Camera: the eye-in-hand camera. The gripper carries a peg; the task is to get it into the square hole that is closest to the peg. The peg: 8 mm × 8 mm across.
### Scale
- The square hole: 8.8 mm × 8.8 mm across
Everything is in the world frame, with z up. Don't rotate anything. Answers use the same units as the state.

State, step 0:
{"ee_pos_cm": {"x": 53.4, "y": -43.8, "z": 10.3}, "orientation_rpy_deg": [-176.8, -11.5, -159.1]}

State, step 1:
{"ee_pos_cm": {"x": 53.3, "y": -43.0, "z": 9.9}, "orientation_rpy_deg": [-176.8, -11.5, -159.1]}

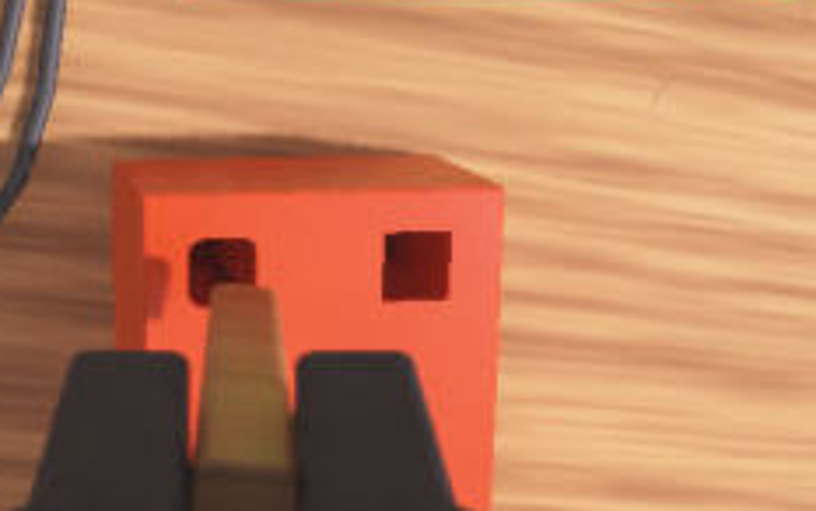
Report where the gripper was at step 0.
{"x": 53.4, "y": -43.8, "z": 10.3}
